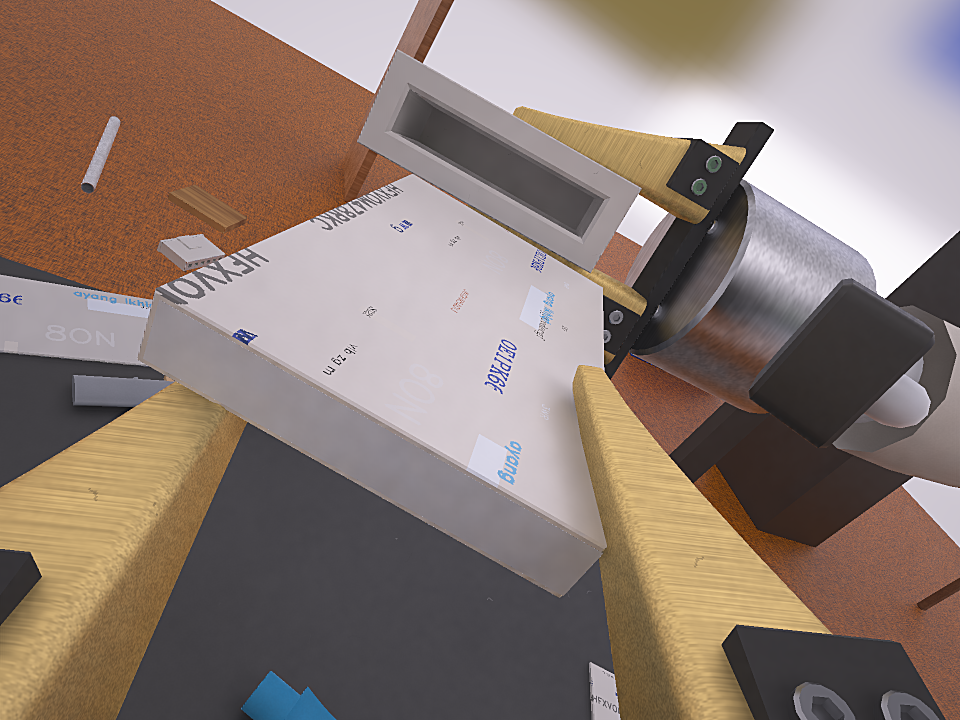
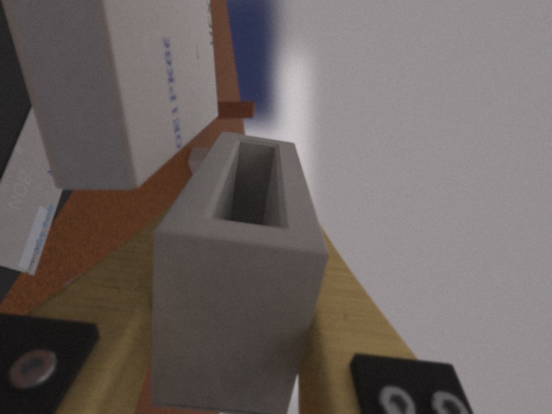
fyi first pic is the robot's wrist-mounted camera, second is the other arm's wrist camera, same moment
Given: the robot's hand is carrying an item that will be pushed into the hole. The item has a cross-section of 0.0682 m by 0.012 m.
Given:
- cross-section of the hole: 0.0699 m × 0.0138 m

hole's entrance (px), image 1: [496, 164]
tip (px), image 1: [499, 247]
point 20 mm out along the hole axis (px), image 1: [491, 161]
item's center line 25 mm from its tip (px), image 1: [485, 269]
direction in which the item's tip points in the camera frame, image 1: [0.19, -0.41, 0.89]
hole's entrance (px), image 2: [254, 167]
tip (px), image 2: [168, 138]
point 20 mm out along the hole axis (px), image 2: [264, 96]
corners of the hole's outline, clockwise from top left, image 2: [240, 138], [275, 144], [281, 225], [211, 215]
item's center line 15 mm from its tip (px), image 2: [159, 71]
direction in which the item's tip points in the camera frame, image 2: [0.01, 0.92, 0.40]
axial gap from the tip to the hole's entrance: 8 mm
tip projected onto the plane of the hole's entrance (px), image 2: [167, 170]
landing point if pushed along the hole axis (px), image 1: [501, 245]
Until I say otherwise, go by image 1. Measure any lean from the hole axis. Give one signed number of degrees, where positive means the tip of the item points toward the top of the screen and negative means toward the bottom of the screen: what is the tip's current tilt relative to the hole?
9
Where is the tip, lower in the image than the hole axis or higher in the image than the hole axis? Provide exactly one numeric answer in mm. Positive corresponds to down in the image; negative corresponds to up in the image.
25
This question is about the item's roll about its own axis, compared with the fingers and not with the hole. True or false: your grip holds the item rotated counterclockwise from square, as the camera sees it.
False
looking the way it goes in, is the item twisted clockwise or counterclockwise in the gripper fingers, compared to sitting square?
clockwise
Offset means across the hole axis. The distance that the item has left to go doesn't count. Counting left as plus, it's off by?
-2 mm
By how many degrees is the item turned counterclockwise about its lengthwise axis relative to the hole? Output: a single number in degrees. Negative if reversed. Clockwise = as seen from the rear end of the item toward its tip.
-2
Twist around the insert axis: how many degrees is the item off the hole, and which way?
2°, clockwise
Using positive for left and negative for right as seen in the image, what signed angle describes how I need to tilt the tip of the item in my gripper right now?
4°
